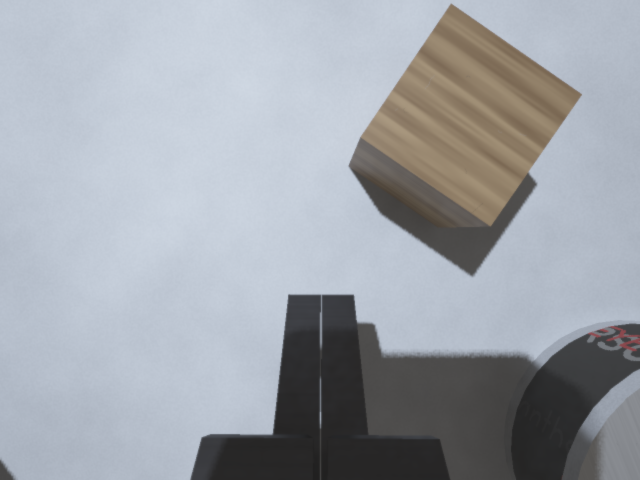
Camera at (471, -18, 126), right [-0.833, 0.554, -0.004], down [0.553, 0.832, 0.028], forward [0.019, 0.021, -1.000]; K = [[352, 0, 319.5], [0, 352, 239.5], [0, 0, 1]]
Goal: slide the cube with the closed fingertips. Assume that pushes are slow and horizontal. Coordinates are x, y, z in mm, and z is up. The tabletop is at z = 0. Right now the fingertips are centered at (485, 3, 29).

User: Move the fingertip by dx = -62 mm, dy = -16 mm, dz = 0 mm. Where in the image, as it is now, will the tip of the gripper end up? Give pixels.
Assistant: (480, 148)

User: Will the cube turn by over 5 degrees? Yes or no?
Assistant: Yes

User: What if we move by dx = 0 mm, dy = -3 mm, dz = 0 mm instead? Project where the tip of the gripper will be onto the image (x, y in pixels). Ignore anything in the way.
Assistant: (315, 312)

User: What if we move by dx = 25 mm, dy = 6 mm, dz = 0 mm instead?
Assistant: (260, 389)

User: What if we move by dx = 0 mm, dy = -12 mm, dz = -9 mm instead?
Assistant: (298, 279)

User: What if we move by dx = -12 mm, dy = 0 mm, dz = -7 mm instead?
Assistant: (355, 292)

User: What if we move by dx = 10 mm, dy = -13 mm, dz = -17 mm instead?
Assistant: (274, 291)

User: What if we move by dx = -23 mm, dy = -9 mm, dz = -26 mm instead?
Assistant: (363, 245)
